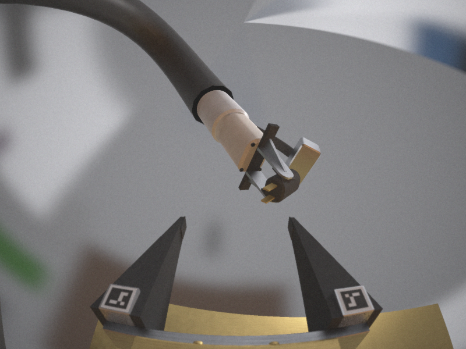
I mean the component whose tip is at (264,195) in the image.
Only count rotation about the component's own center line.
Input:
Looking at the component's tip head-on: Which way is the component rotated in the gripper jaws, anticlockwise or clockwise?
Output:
Anticlockwise
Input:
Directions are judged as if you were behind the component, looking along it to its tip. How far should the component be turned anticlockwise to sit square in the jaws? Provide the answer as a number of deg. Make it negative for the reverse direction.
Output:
18
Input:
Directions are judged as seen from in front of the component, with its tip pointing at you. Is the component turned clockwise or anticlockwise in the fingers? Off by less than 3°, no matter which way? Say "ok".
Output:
Anticlockwise
